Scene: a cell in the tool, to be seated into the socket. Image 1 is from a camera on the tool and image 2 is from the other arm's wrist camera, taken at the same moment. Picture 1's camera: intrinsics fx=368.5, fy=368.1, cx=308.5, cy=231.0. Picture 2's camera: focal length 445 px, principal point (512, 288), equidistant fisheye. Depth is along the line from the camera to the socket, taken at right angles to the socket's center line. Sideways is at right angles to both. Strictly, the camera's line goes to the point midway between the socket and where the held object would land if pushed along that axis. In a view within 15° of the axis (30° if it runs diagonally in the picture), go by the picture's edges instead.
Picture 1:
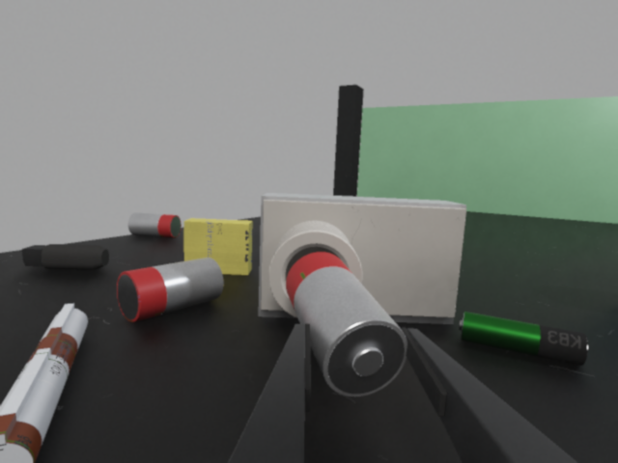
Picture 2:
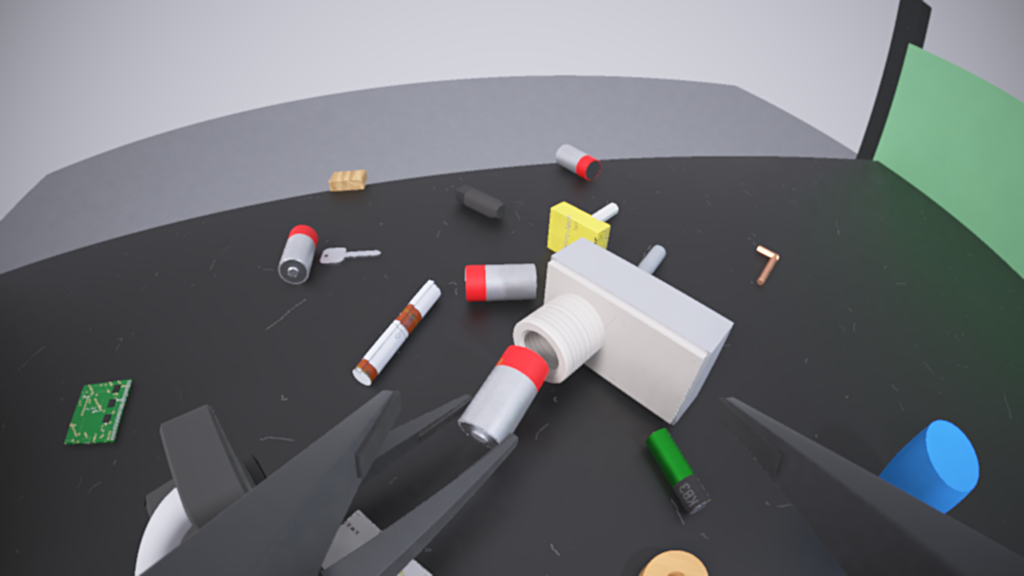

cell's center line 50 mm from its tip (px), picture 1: (367, 360)
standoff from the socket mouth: 9.1 mm

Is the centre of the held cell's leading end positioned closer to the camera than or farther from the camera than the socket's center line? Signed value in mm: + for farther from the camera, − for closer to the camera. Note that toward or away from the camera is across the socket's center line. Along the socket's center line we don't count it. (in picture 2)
-1.0
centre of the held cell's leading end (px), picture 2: (528, 360)
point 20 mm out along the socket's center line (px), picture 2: (513, 372)

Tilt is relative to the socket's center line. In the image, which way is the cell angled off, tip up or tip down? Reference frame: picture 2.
Tip up
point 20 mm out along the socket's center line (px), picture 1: (316, 292)
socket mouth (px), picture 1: (315, 277)
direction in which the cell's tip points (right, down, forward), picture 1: [-0.27, -0.32, 0.91]
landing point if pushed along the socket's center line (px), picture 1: (316, 275)
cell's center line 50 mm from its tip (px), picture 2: (480, 435)
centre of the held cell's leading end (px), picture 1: (316, 281)
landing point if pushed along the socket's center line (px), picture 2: (539, 352)
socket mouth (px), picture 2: (538, 353)
